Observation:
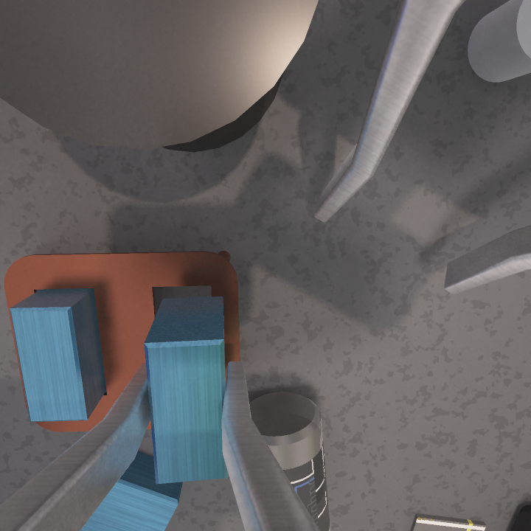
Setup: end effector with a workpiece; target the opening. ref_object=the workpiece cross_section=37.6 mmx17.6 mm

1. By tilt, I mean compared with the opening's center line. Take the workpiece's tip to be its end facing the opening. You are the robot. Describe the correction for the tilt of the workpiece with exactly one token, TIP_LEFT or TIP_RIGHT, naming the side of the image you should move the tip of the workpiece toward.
TIP_RIGHT

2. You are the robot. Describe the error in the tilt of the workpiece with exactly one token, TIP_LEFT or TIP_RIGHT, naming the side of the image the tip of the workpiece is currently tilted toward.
TIP_LEFT

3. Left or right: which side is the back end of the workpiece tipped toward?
Right

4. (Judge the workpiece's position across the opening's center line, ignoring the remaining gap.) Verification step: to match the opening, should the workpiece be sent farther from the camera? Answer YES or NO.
YES

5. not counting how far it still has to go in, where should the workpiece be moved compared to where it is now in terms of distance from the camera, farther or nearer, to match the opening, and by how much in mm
farther, 3 mm

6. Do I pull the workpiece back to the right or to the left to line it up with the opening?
left
